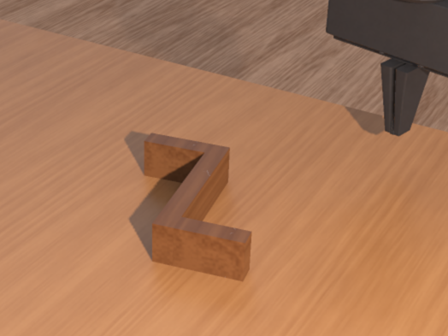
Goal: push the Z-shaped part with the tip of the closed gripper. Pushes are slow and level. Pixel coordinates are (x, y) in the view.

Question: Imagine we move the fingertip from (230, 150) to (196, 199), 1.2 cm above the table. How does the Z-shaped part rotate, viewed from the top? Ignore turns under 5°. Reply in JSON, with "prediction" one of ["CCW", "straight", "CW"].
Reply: {"prediction": "straight"}
